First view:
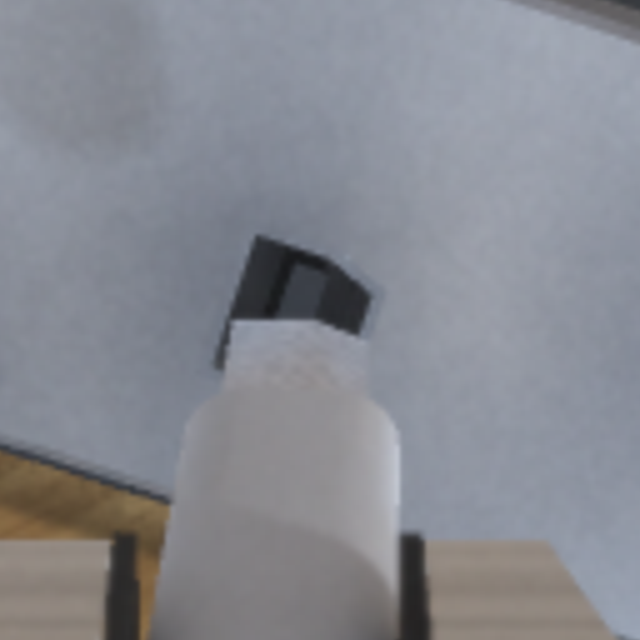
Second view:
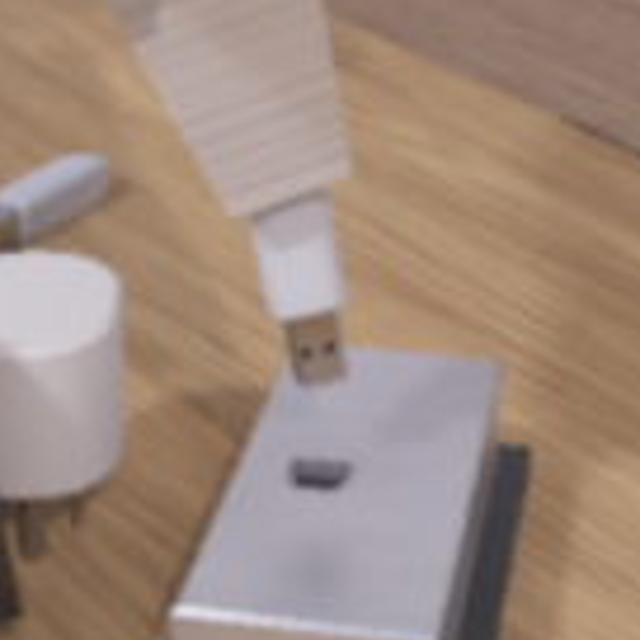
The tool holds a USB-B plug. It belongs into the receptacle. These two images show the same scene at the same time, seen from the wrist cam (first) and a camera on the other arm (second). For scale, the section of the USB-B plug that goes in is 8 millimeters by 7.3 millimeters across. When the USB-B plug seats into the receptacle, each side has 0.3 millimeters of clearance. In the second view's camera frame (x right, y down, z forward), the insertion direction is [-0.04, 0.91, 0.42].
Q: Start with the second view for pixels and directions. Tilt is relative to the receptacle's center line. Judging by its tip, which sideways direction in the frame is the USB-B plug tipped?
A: Right
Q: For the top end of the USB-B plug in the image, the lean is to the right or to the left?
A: left
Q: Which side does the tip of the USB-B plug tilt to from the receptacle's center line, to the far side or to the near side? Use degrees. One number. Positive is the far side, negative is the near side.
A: -1.5
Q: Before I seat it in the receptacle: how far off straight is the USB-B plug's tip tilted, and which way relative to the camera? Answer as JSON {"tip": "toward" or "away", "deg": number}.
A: {"tip": "toward", "deg": 1.5}
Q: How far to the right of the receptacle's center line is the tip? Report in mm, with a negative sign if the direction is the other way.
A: 0.1
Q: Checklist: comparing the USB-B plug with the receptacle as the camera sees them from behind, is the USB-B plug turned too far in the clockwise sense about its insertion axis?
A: No
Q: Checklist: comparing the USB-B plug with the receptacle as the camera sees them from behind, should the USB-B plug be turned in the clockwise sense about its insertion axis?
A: Yes
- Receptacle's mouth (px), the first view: (295, 321)
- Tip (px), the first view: (300, 386)
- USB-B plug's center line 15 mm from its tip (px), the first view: (288, 517)
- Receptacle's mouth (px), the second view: (318, 475)
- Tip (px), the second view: (321, 375)
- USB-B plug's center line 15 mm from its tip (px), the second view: (302, 283)
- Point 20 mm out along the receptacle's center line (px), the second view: (321, 356)
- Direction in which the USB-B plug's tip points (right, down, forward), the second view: [0.16, 0.91, 0.39]
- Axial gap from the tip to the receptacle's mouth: 16.8 mm
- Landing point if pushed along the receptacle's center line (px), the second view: (319, 475)
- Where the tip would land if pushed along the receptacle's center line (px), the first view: (296, 319)
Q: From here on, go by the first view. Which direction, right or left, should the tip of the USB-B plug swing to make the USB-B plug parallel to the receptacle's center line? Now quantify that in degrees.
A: Left, 3.2°
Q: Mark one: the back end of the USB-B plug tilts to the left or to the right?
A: left
